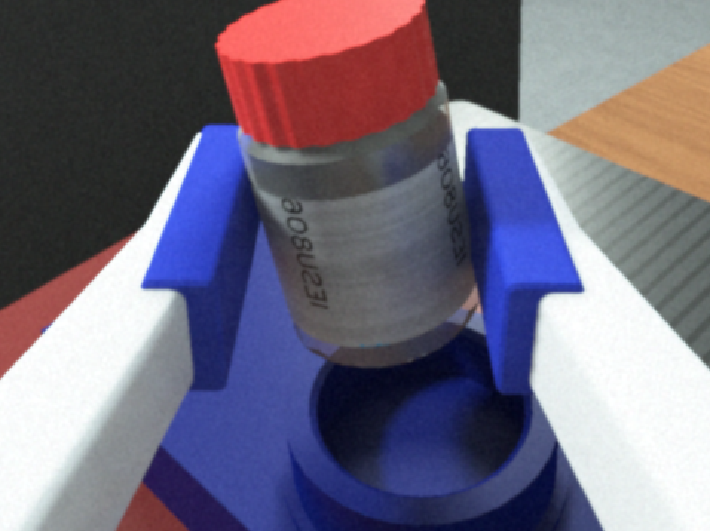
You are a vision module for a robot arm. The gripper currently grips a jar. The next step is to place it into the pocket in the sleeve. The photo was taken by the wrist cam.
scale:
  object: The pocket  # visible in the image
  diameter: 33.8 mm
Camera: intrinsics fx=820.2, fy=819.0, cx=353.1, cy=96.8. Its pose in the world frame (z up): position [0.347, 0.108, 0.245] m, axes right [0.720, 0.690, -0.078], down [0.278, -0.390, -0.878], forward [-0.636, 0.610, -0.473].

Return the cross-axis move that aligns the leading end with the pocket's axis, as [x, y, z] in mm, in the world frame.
[7.2, -1.6, 0.0]

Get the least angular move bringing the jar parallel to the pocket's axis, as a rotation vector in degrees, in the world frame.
[-2, 8, 0]

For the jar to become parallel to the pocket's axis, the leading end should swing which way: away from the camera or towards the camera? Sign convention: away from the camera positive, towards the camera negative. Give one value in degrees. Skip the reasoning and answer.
4

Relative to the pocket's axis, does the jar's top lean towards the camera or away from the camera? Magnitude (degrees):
4° away

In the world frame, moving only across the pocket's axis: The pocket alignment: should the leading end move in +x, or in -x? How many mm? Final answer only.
7.2 mm +x

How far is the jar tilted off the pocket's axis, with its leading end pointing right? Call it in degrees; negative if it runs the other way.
7

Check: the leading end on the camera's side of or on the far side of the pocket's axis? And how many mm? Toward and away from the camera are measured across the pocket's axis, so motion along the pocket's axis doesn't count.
6.1 mm to the far side

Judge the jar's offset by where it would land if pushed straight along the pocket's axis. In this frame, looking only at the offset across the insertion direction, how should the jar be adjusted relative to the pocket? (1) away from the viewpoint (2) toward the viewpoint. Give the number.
2

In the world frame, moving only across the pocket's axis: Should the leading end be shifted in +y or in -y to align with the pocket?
-y

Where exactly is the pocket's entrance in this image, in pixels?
(419, 397)

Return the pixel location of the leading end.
(387, 307)

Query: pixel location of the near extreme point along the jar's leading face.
(389, 365)

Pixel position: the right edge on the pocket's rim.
(523, 392)

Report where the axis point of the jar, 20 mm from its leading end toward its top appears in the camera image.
(363, 203)

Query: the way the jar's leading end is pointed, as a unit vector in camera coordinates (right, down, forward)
[0.20, 0.90, 0.40]

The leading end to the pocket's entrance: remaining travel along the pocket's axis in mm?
14.0 mm

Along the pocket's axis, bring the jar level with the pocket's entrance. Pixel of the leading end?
(392, 370)

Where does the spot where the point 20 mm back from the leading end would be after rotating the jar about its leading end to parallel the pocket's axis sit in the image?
(379, 206)

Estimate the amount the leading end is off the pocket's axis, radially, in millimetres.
7.4
